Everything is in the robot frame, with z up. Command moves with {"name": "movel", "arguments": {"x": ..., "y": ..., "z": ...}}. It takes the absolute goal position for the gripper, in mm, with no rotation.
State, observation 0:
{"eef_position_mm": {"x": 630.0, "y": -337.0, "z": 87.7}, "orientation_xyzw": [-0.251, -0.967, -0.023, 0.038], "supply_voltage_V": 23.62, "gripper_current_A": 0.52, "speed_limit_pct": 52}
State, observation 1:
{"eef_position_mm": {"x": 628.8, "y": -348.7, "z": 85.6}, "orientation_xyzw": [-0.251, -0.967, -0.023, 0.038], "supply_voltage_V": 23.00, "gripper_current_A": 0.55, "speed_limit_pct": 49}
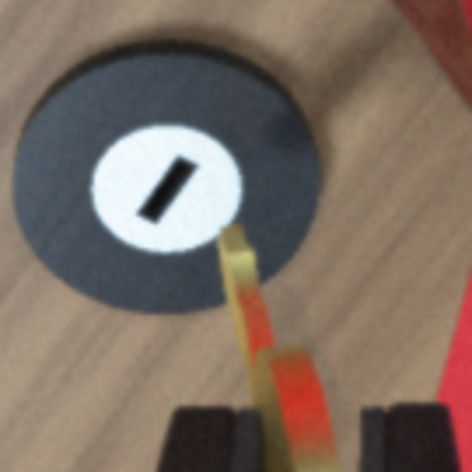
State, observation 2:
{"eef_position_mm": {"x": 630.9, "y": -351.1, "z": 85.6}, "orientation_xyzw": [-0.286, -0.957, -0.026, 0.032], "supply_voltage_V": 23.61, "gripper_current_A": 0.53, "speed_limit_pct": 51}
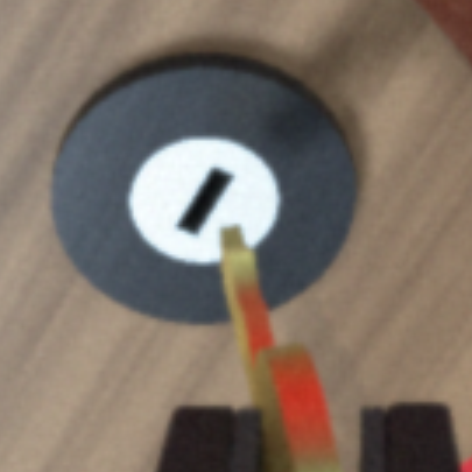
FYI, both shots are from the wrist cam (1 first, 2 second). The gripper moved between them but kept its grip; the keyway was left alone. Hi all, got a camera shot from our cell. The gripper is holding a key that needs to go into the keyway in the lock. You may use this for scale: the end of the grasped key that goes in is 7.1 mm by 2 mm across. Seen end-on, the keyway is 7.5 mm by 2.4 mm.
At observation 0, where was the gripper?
{"x": 630.0, "y": -337.0, "z": 87.7}

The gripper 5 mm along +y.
{"name": "movel", "arguments": {"x": 630.9, "y": -346.1, "z": 85.6}}

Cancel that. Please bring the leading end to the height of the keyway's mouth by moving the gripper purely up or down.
{"name": "movel", "arguments": {"x": 630.9, "y": -351.1, "z": 76.7}}

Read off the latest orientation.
[-0.286, -0.957, -0.026, 0.032]
